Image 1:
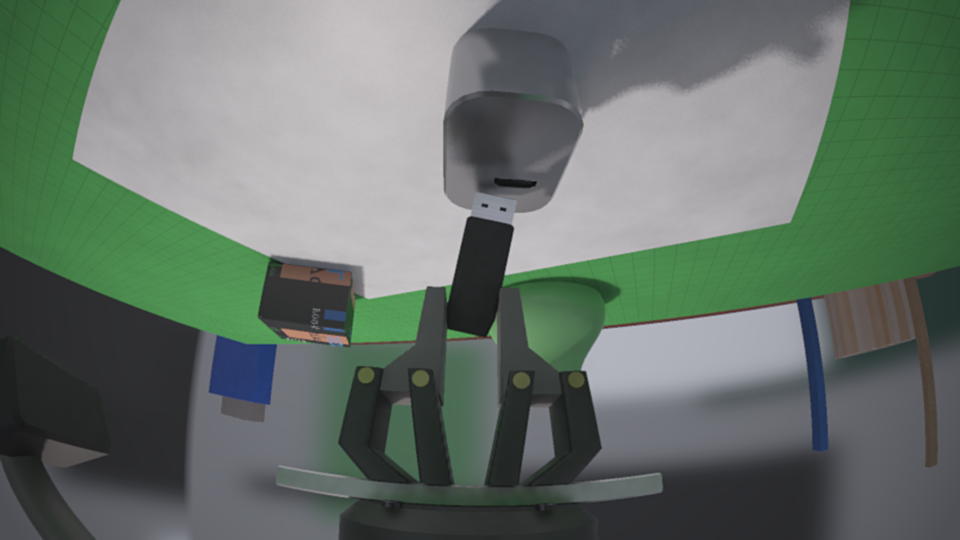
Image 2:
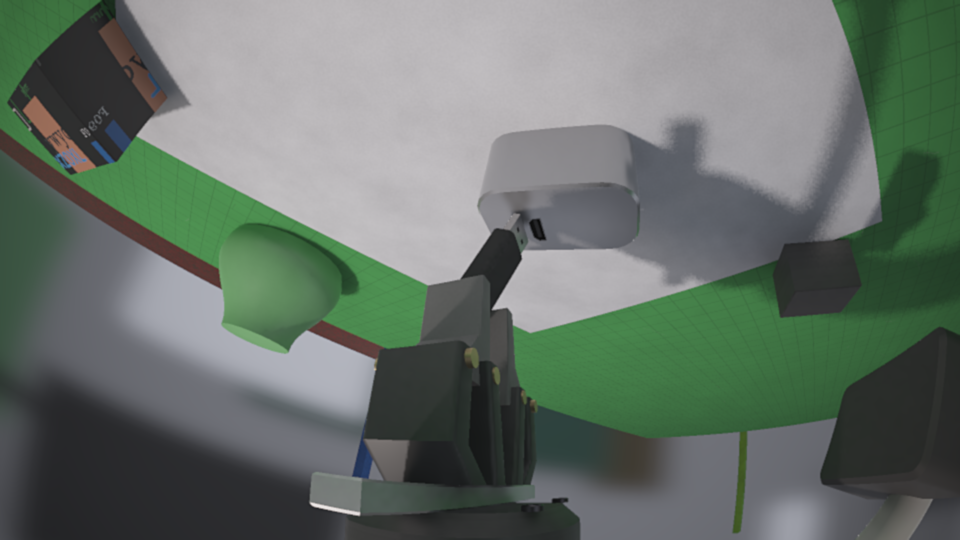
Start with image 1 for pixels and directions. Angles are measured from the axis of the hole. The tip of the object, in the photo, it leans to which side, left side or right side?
right
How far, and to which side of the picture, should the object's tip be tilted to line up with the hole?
12° to the left
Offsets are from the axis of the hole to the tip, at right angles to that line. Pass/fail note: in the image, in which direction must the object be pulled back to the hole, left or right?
Right
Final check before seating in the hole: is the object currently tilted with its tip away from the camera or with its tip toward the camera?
It is tilted with its tip 15° toward the camera.
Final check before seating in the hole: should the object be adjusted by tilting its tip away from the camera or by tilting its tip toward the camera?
It should be adjusted by tilting its tip 15° away from the camera.
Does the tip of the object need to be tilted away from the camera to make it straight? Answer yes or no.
yes
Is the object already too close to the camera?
No
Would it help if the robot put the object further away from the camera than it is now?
No
